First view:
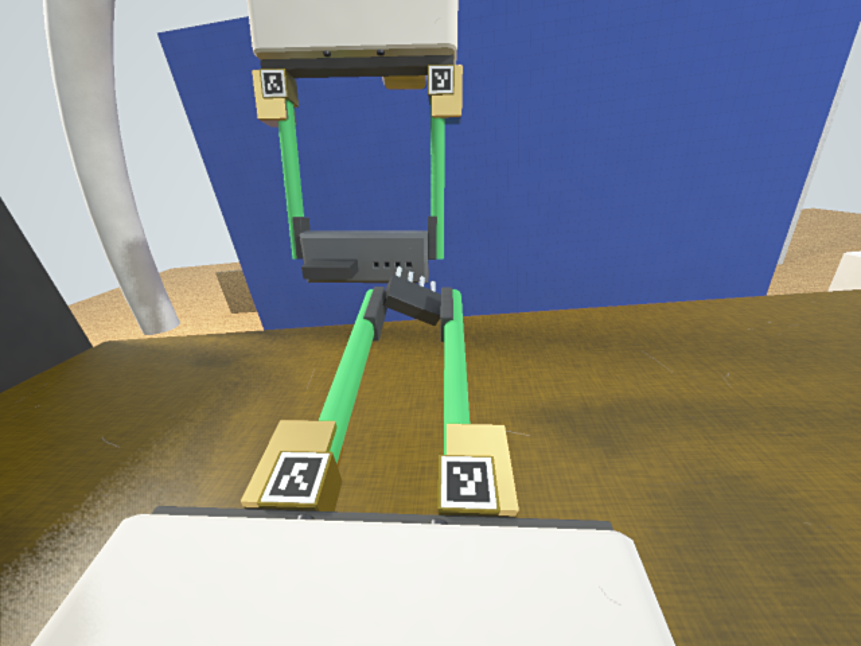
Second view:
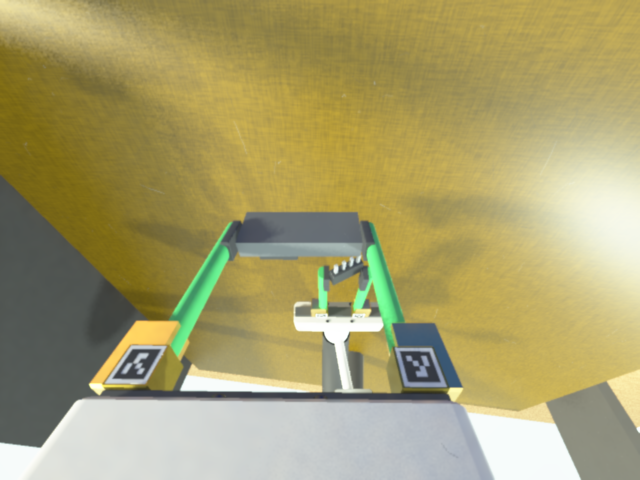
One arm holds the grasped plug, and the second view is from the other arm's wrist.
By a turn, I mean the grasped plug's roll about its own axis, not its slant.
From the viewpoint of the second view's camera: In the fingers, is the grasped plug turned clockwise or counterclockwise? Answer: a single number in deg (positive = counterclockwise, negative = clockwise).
27
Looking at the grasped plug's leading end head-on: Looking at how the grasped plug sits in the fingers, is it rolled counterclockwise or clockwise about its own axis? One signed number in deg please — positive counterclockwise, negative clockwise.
27
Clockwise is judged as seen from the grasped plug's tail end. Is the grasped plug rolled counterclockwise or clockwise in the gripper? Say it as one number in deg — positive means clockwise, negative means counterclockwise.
27
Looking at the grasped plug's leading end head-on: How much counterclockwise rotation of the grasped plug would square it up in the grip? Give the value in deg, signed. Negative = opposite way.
-27
